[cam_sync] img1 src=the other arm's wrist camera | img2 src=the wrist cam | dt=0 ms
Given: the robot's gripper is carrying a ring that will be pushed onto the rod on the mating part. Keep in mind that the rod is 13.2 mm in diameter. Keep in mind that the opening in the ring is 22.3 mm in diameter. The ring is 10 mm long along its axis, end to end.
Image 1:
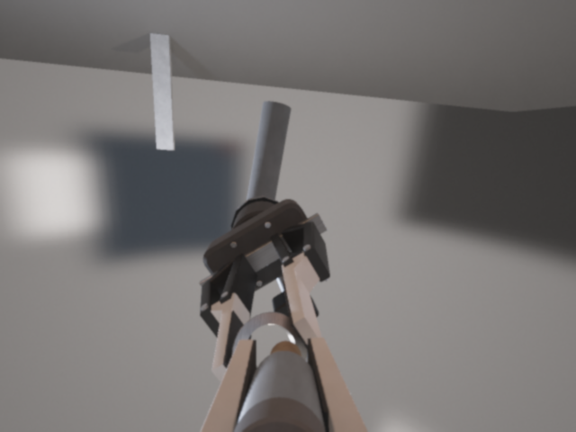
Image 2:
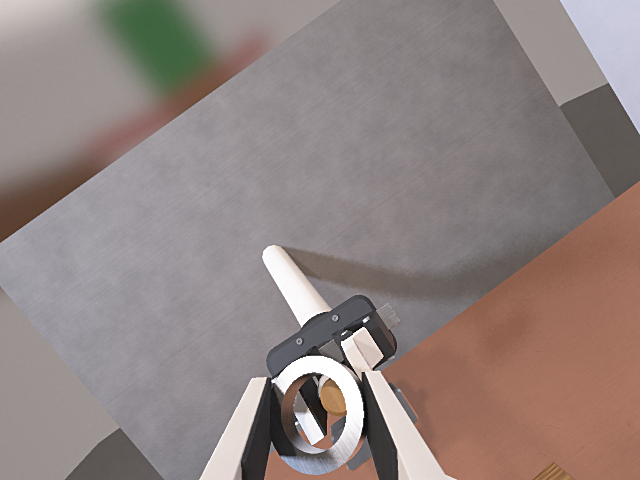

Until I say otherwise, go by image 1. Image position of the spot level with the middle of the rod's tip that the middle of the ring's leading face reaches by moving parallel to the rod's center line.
(269, 355)
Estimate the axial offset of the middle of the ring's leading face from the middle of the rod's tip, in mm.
4.5 mm
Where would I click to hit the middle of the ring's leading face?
(270, 351)
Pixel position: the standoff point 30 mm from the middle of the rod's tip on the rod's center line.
(287, 337)
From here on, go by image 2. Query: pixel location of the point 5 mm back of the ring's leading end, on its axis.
(317, 410)
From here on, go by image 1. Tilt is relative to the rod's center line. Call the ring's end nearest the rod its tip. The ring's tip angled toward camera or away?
toward
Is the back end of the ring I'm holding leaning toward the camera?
No.
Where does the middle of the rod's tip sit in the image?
(285, 356)
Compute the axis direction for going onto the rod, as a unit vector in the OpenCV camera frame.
[-0.01, -0.18, -0.98]
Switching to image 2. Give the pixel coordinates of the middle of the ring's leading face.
(322, 409)
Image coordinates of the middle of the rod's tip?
(338, 395)
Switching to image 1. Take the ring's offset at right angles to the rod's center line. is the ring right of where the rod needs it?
no
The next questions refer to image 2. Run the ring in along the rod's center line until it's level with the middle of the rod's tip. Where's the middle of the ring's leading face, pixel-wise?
(323, 408)
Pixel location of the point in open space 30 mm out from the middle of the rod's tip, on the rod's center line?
(335, 404)
